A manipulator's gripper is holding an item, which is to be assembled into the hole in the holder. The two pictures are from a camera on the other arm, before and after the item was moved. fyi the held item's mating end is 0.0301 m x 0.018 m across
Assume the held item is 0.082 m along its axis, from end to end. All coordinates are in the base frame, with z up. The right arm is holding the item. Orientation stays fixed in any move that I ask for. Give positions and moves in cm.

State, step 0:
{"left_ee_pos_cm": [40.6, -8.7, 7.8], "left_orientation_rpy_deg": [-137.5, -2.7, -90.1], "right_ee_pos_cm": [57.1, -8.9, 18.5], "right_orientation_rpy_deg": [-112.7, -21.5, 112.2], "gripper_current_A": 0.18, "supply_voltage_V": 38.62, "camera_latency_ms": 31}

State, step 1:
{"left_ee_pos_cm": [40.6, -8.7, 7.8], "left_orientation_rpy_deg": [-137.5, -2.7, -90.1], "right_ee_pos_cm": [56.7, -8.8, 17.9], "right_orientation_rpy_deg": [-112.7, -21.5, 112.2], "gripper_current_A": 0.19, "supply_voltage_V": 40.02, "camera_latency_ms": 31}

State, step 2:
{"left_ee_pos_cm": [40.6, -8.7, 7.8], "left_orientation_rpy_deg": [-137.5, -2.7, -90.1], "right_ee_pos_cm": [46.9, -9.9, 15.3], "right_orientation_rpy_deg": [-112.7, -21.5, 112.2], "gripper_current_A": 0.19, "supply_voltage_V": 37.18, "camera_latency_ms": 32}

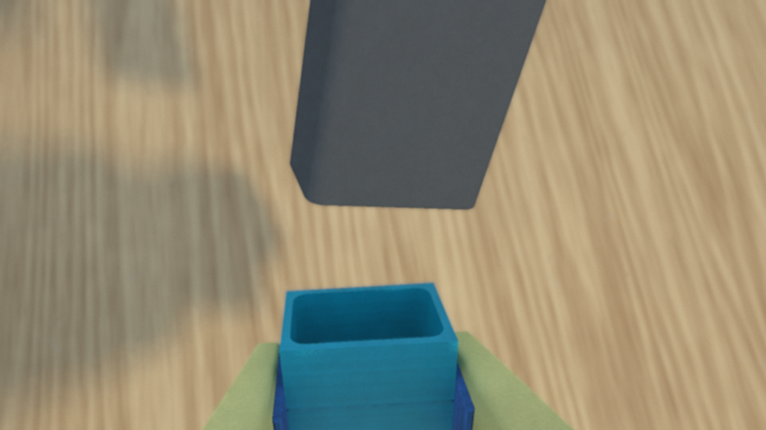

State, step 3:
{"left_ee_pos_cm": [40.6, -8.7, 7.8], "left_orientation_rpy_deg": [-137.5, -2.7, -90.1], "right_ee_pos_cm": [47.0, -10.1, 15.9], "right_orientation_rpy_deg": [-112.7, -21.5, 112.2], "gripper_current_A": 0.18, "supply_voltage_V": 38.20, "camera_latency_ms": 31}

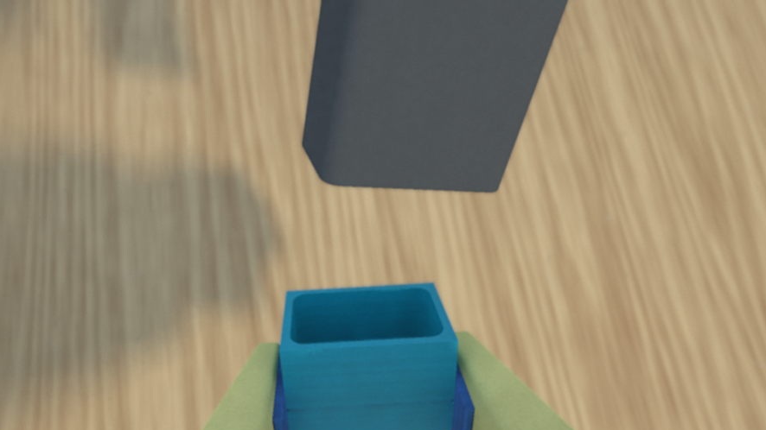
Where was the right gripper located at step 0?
[57.1, -8.9, 18.5]
